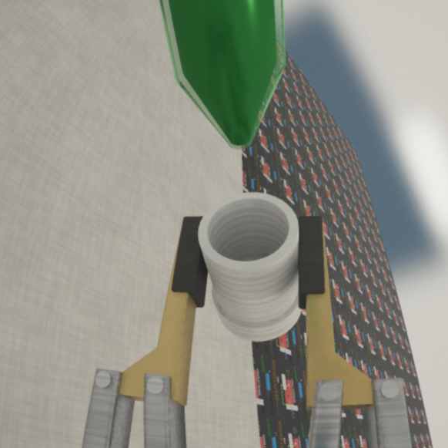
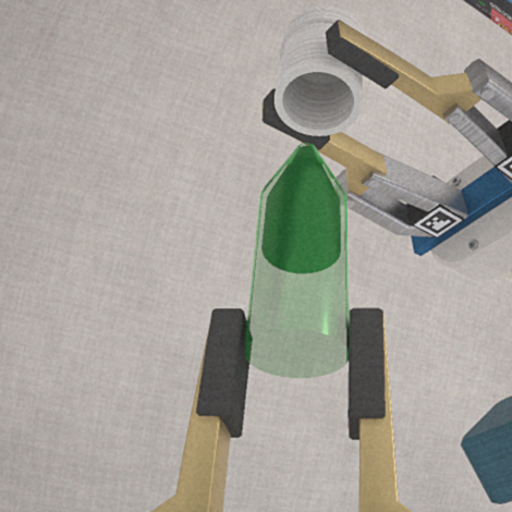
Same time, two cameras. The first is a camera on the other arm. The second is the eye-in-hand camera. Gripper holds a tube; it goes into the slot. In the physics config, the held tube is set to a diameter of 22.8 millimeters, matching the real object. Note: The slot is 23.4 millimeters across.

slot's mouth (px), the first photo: (247, 227)
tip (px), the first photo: (240, 141)
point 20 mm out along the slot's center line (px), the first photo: (240, 174)
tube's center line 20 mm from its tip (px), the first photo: (230, 67)
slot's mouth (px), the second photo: (318, 101)
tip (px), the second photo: (306, 150)
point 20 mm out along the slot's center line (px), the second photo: (314, 139)
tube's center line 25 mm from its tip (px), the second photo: (302, 214)
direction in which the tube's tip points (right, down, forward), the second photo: [-0.01, -0.86, 0.51]
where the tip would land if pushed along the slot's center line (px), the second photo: (312, 96)
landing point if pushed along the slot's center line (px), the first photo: (250, 220)
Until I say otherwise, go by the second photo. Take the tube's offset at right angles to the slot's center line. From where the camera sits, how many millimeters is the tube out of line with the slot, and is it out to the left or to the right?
2 mm, to the left
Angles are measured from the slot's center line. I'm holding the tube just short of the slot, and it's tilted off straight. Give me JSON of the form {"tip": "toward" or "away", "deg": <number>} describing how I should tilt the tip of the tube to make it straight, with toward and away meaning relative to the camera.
{"tip": "away", "deg": 2}
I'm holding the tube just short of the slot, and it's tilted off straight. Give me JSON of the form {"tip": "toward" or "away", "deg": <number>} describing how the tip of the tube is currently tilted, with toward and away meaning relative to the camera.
{"tip": "toward", "deg": 2}
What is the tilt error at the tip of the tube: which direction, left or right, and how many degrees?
Left, 2°
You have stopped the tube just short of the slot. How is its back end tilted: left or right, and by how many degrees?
Right, 2°
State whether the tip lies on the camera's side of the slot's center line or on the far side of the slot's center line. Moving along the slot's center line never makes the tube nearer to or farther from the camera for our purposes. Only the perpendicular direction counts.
camera's side
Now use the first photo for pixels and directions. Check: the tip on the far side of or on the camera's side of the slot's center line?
far side
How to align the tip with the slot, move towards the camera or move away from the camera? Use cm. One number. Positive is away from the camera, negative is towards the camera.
-0.3
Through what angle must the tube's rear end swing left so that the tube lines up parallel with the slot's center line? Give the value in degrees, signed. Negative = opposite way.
-1
